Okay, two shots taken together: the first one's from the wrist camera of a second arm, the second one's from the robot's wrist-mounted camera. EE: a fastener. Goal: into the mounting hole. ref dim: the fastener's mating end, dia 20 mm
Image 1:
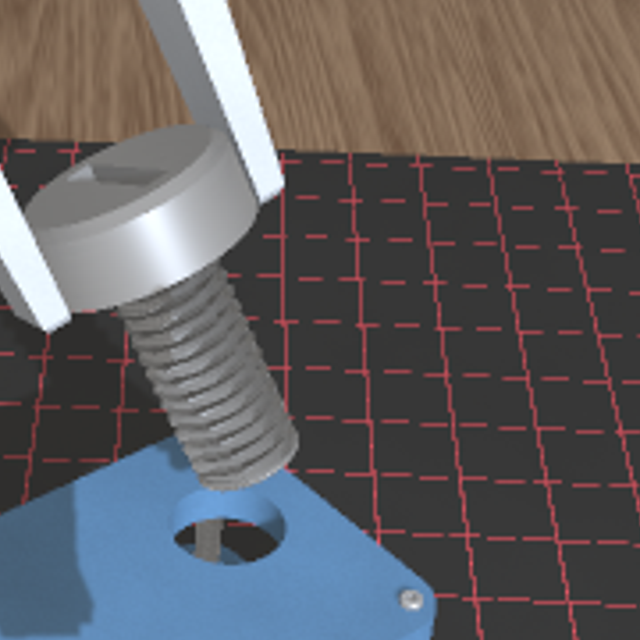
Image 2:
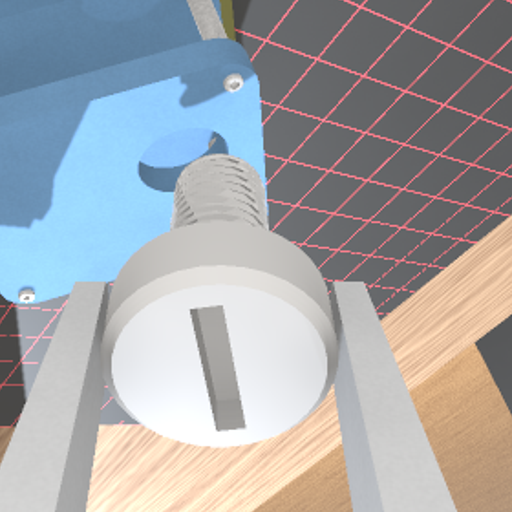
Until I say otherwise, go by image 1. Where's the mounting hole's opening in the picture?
(227, 524)
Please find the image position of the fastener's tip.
(249, 461)
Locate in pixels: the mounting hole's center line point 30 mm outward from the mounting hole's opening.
(236, 392)
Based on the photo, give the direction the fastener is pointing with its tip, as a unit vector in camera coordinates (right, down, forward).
[0.41, 0.81, 0.43]
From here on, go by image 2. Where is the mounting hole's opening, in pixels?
(183, 161)
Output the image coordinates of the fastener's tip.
(219, 192)
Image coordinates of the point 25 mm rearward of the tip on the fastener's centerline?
(219, 257)
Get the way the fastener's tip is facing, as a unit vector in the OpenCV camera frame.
[0.00, -0.57, 0.82]
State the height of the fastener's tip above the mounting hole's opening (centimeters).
1.2 cm
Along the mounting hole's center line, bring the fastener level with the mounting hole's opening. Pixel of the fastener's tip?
(204, 152)
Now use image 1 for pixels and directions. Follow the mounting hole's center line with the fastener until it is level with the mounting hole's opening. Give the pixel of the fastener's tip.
(245, 511)
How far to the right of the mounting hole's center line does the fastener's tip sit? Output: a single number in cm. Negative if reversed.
0.3
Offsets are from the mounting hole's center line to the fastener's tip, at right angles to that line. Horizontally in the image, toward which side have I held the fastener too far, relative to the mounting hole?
The right.
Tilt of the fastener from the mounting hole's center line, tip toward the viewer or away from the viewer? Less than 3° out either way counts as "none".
Toward
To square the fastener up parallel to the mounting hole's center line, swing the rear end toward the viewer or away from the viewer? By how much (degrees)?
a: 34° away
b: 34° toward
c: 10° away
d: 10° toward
d
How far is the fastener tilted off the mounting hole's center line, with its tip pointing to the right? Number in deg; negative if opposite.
26
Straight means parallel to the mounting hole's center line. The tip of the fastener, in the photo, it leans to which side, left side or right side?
right
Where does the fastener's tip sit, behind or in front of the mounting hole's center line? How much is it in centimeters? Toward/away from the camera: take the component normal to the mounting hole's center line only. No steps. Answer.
Behind, 0.4 cm
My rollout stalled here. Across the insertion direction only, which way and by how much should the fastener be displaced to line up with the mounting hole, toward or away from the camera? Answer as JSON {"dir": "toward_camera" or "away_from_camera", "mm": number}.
{"dir": "toward_camera", "mm": 4}
